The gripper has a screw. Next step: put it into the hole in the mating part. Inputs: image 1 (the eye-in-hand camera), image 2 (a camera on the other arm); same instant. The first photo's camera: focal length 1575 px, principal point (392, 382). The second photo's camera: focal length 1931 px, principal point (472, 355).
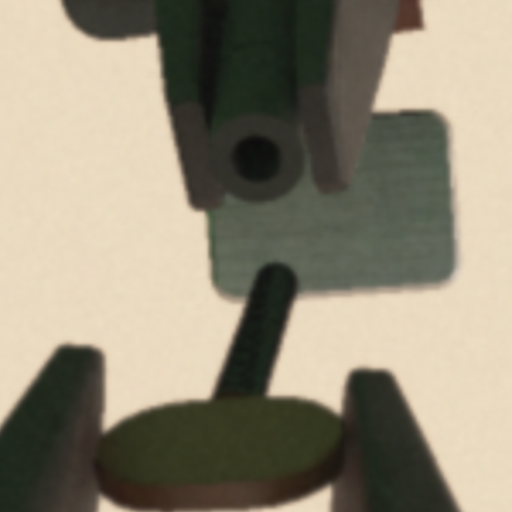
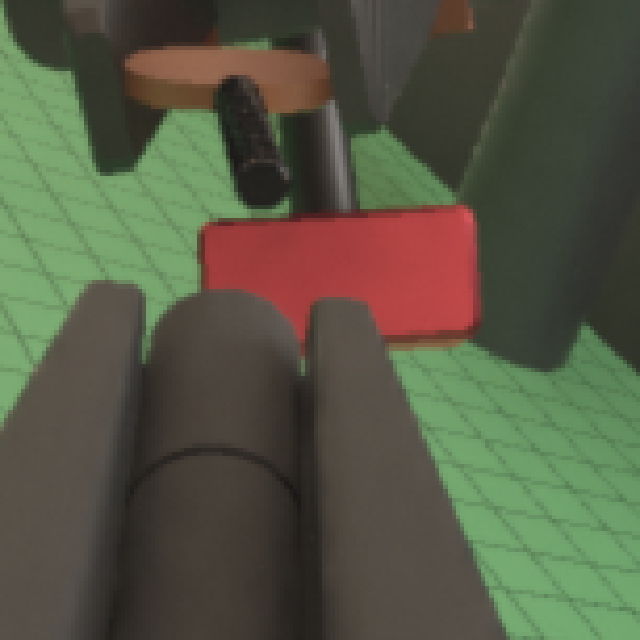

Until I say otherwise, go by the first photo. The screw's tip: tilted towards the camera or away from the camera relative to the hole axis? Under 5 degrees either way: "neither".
away
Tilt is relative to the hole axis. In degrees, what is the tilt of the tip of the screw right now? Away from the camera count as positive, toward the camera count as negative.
+6°
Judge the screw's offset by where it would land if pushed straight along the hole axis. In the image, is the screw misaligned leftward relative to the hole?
No
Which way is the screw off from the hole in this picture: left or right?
right
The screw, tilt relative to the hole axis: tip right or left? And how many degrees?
right, 7 degrees
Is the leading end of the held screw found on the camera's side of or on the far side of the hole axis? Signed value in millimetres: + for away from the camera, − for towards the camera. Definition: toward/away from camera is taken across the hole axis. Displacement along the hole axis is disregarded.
+2.9
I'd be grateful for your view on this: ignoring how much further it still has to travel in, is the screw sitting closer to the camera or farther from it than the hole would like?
farther
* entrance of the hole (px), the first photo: (256, 159)
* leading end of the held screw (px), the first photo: (277, 282)
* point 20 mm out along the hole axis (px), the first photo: (251, 238)
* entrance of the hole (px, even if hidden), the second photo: (224, 355)
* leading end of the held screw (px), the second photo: (262, 185)
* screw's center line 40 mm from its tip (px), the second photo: (230, 74)
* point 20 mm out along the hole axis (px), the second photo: (232, 240)
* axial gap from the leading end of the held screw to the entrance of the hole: 24.0 mm
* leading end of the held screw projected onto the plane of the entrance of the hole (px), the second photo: (257, 317)
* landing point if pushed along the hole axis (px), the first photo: (280, 182)
